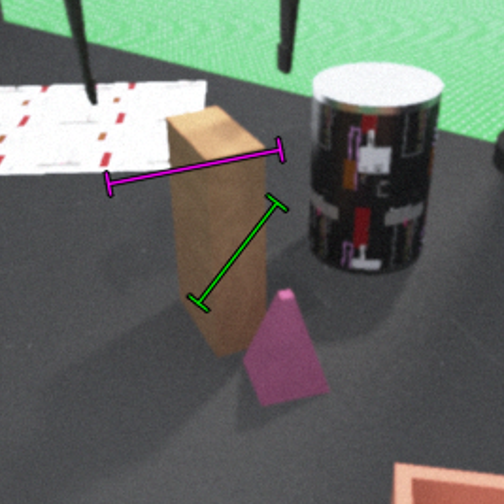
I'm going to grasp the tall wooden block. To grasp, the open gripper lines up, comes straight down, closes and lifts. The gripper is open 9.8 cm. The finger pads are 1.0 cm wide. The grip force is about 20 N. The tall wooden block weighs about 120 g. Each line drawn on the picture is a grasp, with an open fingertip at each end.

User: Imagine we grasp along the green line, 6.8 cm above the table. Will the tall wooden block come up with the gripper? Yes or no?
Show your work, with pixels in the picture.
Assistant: Open fingertips: [198, 303] and [277, 202]
Way in: clear.
The fingers overlap it by 4.8 cm from their tips.
They only catch its edge, so the first finger pushes it aside.
Answer: No
